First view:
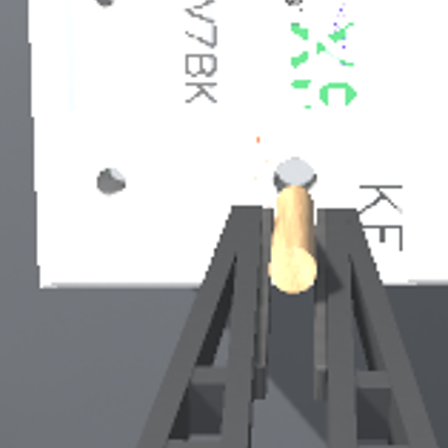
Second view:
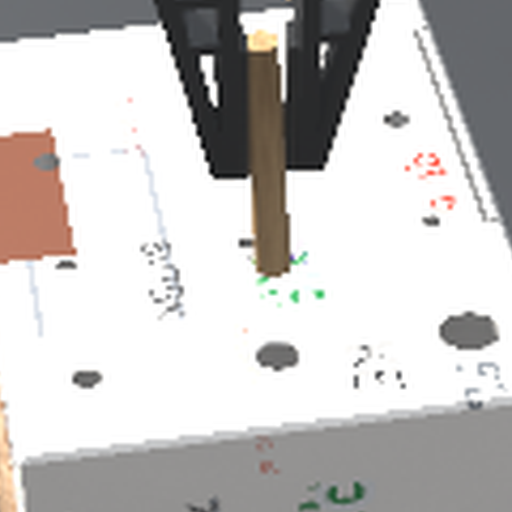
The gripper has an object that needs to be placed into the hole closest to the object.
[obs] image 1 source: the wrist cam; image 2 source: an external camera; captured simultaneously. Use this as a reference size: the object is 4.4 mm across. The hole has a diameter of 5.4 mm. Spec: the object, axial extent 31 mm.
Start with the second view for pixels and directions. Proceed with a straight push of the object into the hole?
Yes. It's lined up and straight, so push it straight in.
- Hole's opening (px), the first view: (295, 181)
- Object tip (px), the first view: (294, 204)
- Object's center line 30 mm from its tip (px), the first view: (293, 266)
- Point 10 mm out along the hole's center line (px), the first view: (295, 196)
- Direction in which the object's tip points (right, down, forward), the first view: [0.00, -0.16, 0.99]
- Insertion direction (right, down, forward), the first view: [0.00, -0.16, 0.99]
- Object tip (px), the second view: (273, 266)
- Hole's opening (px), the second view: (278, 354)
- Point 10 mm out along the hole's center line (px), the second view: (274, 286)
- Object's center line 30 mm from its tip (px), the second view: (260, 51)
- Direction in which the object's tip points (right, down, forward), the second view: [0.10, 0.87, 0.48]
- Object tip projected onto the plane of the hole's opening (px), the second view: (278, 356)
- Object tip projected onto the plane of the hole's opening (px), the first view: (295, 184)
